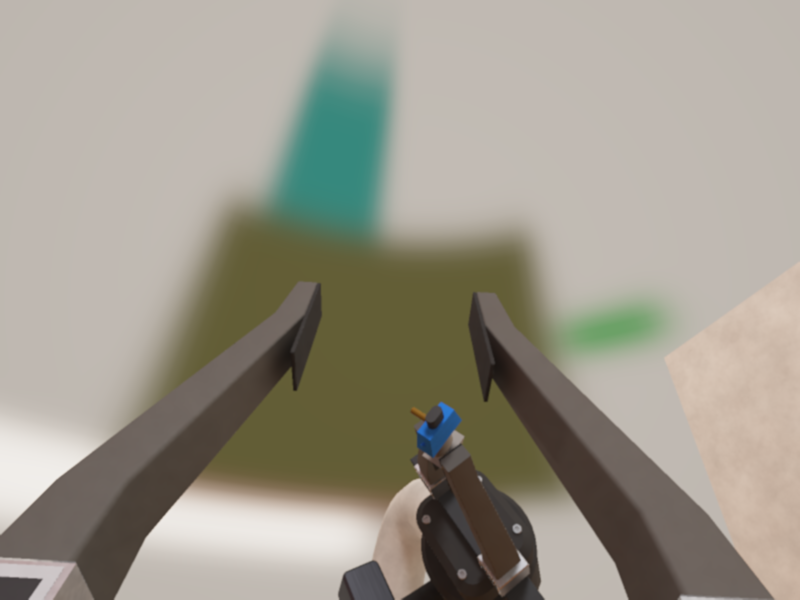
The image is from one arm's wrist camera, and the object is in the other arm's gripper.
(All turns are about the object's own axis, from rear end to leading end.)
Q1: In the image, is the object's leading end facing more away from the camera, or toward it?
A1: Toward

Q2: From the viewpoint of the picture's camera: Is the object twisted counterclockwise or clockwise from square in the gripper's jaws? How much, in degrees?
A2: Counterclockwise, 18°

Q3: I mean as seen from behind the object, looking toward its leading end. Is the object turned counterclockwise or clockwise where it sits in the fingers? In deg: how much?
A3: Clockwise, 18°

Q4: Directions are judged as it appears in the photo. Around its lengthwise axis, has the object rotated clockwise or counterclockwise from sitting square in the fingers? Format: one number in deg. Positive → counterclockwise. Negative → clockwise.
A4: +18
